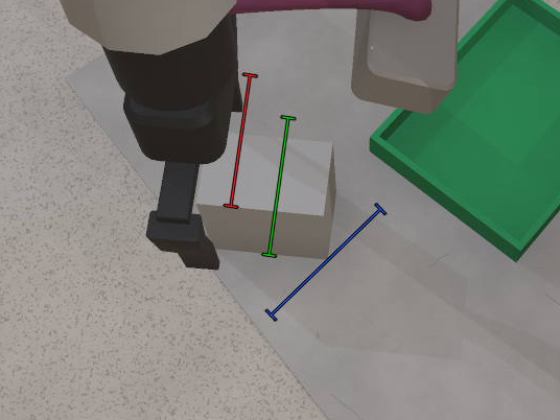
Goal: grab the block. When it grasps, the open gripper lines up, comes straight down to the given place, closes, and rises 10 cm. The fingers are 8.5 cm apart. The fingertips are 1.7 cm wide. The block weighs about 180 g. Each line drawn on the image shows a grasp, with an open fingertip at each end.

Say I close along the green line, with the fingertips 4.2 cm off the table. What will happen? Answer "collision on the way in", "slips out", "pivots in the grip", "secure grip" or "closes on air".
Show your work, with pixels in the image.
Open fingertips: (269, 255) and (288, 117)
Way in: clear.
The fingers overlap it by 2.7 cm from their tips.
Width at the pads: 4.3 cm
Once gripped, the pads press on it head-on.
Weight: about 180 g
Center of mass: (270, 197), 0.5 cm horizontally from the middle of where it's gripped
The pads can hold that.
Answer: secure grip
